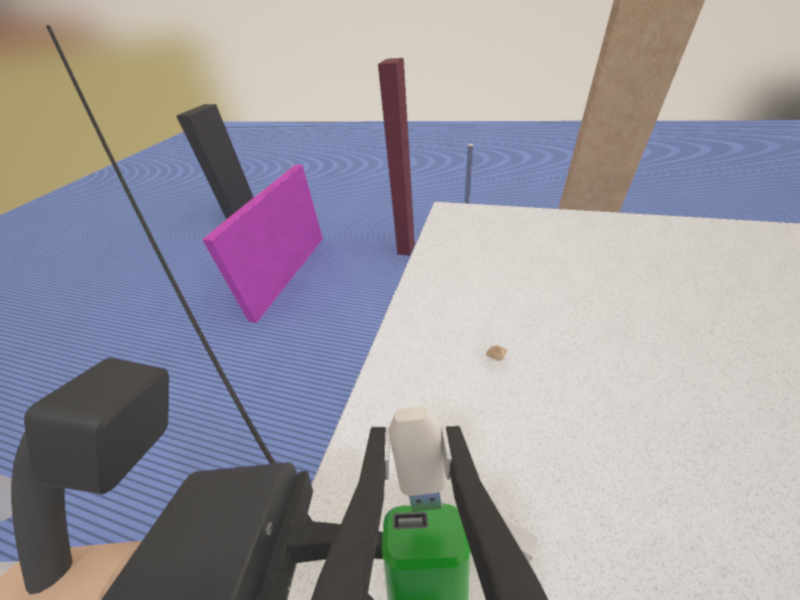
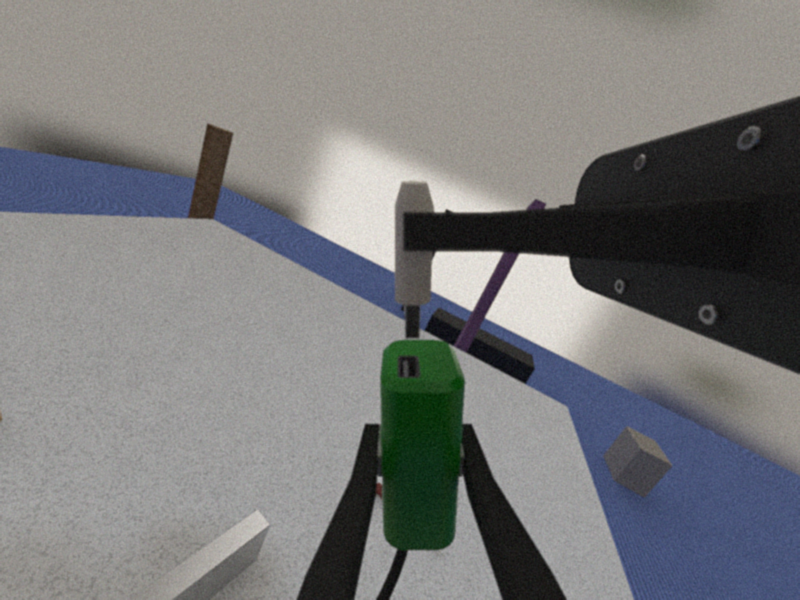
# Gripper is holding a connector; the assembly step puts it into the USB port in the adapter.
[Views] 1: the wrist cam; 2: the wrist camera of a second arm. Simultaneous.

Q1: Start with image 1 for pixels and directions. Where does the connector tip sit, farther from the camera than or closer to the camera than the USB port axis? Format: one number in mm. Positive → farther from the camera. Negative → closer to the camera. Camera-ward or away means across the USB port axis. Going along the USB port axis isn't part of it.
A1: -0.9
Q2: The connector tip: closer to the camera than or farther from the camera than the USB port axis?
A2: Closer
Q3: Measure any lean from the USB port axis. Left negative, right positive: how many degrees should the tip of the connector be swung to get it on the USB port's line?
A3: -6°
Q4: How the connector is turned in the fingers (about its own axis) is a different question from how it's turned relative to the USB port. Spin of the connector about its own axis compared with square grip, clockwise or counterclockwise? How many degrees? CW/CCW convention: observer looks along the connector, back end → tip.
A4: 0°
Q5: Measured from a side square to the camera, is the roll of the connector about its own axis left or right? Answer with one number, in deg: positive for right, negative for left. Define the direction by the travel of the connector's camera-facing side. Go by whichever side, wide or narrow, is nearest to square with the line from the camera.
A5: -4
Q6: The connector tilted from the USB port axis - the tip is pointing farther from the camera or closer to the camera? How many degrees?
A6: 0°
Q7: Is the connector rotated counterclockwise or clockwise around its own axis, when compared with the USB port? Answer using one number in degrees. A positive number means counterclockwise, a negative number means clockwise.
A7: 0
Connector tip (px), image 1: (426, 505)
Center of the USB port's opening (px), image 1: (410, 520)
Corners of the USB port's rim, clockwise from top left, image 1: (394, 515), (425, 513), (426, 526), (394, 527)
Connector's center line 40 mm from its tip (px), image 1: (412, 423)
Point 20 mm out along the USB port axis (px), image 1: (408, 483)
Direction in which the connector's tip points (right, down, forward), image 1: [0.15, 0.93, 0.34]
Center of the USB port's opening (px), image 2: (408, 366)
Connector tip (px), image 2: (411, 329)
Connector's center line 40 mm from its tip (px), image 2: (413, 198)
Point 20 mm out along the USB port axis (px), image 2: (409, 303)
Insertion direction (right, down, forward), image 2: [0.00, 0.96, 0.29]
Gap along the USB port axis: 9.2 mm
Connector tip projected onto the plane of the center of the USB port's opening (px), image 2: (411, 356)
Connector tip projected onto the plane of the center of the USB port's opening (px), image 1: (427, 522)
